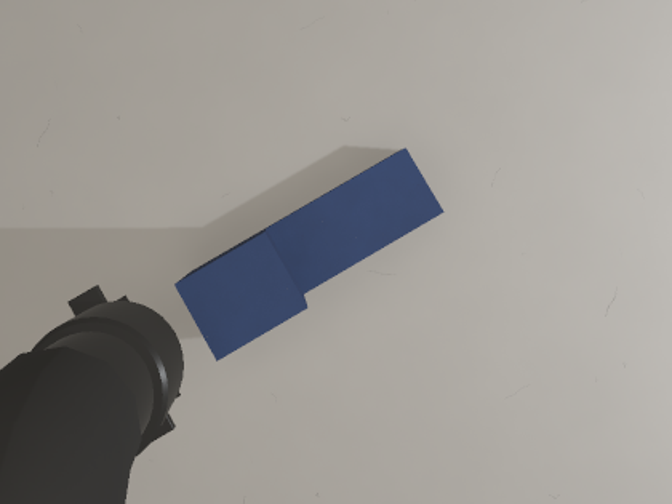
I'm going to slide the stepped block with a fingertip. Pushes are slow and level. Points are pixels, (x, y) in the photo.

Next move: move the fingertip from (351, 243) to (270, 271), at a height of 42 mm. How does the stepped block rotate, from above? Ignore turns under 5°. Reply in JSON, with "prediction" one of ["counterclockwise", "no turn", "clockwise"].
{"prediction": "no turn"}
